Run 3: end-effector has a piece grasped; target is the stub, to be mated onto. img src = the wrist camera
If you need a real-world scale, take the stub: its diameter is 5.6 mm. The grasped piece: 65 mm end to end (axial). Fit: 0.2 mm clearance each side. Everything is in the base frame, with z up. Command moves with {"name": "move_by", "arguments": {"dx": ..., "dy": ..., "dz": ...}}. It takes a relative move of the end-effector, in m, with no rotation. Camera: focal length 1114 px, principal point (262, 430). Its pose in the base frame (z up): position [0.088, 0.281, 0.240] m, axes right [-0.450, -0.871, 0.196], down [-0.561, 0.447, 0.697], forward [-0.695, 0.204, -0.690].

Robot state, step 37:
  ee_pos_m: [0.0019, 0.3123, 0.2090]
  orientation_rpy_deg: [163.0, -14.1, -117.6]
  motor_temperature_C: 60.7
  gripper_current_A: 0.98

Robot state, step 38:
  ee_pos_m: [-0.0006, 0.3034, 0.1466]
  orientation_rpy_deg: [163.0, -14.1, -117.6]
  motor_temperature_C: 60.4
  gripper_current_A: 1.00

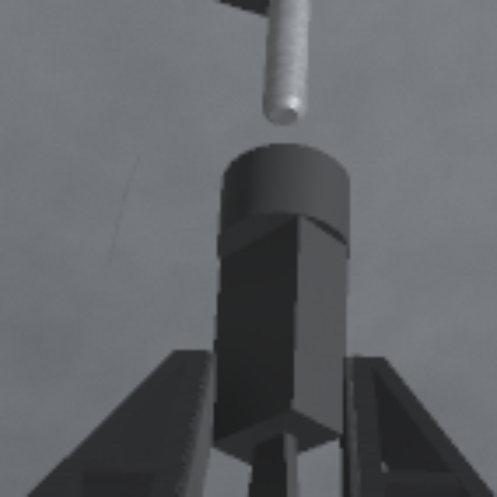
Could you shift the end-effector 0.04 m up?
{"name": "move_by", "arguments": {"dx": 0.0000, "dy": 0.0000, "dz": 0.0400}}
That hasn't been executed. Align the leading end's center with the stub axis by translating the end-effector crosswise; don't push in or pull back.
{"name": "move_by", "arguments": {"dx": 0.0023, "dy": -0.0003, "dz": 0.0005}}
